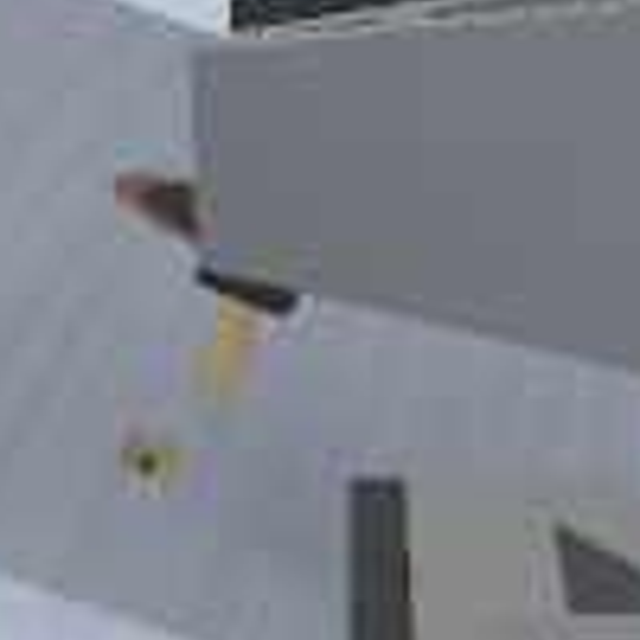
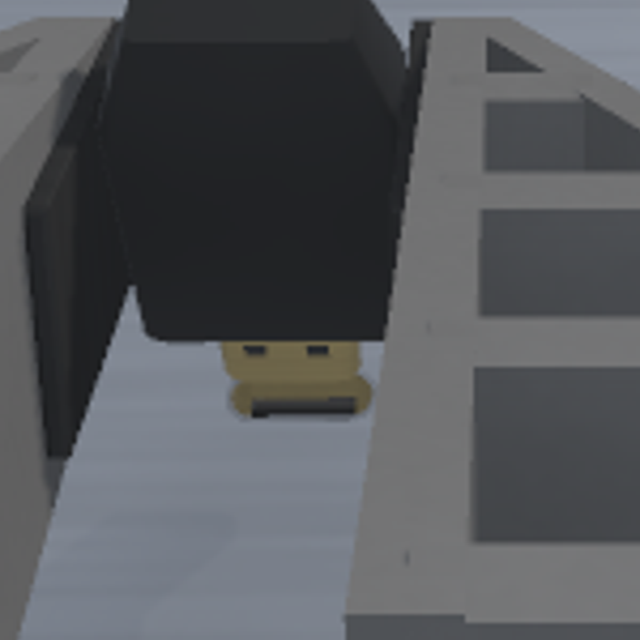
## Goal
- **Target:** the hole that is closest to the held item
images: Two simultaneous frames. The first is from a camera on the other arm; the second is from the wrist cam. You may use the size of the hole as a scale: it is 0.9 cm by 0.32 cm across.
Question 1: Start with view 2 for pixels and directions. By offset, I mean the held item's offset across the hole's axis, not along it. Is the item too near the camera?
Yes
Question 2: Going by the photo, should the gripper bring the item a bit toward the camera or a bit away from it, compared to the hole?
A bit away from the camera, 2.2 mm.
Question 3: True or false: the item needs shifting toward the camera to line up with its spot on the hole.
False
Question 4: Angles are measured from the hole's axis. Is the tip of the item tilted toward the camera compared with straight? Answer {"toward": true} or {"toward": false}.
{"toward": false}
